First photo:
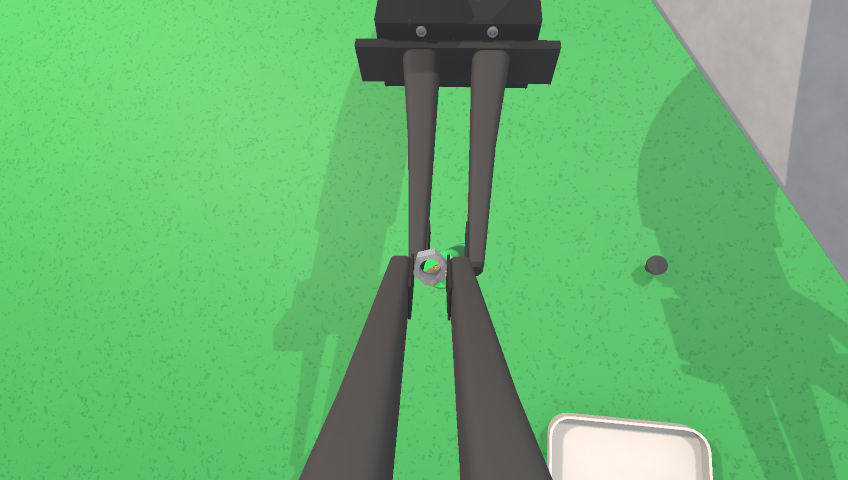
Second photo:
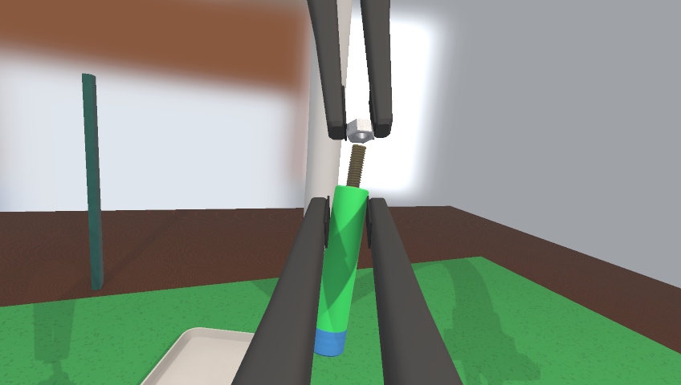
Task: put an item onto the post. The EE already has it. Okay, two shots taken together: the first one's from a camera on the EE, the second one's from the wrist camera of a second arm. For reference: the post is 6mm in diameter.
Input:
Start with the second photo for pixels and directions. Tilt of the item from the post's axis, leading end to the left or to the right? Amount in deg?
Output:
right, 12°
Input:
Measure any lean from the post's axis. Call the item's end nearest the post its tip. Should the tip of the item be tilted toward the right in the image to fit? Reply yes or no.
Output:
no
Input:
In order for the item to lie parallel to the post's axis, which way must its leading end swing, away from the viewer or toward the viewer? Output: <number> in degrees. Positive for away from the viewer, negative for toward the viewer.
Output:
16
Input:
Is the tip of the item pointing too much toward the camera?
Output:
Yes
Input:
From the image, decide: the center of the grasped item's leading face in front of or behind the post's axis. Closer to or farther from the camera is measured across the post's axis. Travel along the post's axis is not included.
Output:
in front
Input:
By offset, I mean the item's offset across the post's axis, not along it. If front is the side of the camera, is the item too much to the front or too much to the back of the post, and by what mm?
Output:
Too much to the front, 4.9 mm.
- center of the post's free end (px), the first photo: (431, 277)
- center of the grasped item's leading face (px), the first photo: (430, 263)
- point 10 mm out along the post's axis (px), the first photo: (424, 281)
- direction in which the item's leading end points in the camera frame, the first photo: [0.01, -0.33, 0.94]
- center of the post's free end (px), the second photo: (359, 146)
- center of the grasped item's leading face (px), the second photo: (360, 137)
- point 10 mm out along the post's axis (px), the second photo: (363, 121)
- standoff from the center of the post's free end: 2.4 mm
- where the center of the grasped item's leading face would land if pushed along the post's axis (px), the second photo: (359, 143)
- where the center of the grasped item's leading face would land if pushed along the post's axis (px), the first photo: (431, 262)
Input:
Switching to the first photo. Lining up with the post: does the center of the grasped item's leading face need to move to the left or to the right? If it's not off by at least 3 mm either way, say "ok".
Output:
ok
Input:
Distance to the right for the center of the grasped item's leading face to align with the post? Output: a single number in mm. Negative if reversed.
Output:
-0.2
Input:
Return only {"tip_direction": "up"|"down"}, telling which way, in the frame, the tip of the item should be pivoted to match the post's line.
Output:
{"tip_direction": "down"}
